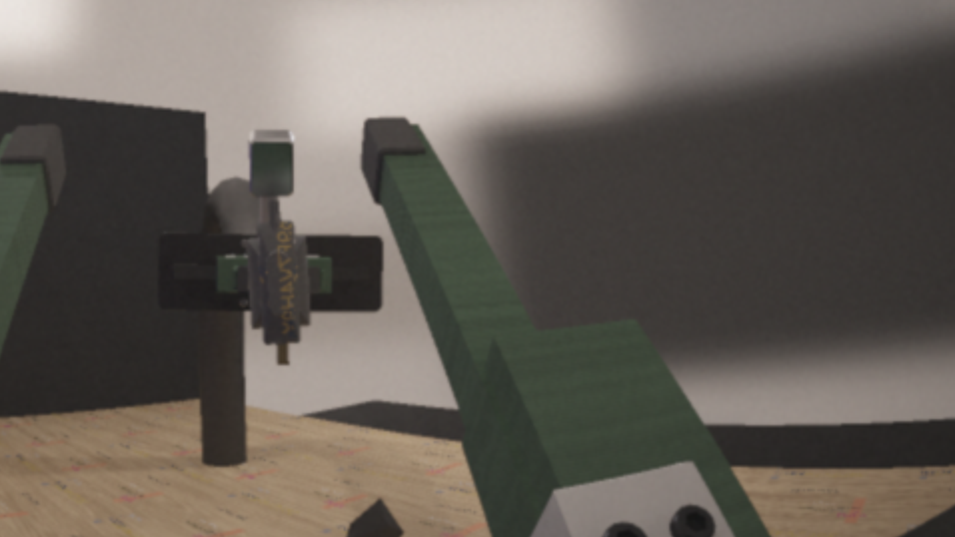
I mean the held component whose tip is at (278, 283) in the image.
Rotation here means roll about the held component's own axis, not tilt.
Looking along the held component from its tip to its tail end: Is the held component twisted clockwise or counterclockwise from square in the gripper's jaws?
Counterclockwise
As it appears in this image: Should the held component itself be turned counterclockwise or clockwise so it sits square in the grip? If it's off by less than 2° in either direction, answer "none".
Clockwise
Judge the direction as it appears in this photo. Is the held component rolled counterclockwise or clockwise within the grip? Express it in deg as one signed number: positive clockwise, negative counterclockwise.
-4.2
